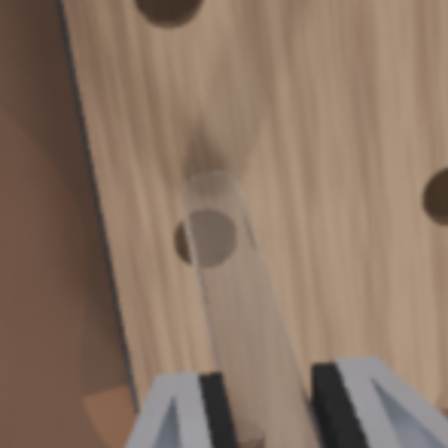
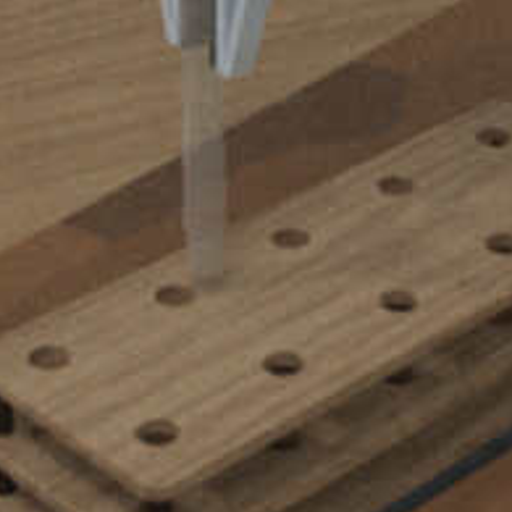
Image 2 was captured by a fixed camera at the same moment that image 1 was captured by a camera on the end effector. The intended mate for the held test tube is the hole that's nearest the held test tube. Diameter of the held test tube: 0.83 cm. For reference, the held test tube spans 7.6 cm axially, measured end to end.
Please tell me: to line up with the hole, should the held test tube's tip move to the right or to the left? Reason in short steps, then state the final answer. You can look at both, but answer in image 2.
Leading end at (206, 279), hole at (175, 295)
Gap along the axis ≈ 1.5 mm
Pushed straight in, it lands at (206, 284)
Its miss has a component of 30.8 px to the right
Scale that way ≈ 4.69 px/mm
Offset = 30.8 / 4.69 = 6.6 mm
So: Left

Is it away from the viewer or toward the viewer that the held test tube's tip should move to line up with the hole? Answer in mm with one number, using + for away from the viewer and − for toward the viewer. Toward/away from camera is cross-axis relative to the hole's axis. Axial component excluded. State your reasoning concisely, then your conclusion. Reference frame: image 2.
Image 2: leading end at (206, 279), hole at (175, 295)
Image 1: leading end at (209, 190), hole at (205, 239)
Let g be the gap along the axis, d the offset away from image 2's camera, and s the offset to the right in image 2
s ≈ 6.6 mm
In image 2 it looks 3.4 mm out along the axis: 0.83 g + 0.55 d = 3.4
In image 1 it looks -6.1 mm out along the axis: 0.42 g - 0.65 d - 0.63 s = -6.1
Solving: g = 1.5 mm, d = 3.9 mm
So: -3.9

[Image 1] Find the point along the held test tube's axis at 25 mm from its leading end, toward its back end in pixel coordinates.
(231, 274)

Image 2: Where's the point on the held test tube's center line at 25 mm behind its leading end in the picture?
(204, 179)

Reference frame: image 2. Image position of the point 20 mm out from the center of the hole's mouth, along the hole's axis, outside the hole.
(174, 215)

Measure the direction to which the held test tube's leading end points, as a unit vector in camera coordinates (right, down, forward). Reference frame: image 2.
[-0.02, 0.89, 0.45]

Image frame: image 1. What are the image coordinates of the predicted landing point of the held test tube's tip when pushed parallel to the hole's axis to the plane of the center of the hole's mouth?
(208, 186)

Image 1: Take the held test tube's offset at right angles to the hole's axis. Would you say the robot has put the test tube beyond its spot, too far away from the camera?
No

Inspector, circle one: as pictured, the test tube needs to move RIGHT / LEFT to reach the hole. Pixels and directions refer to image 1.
Left
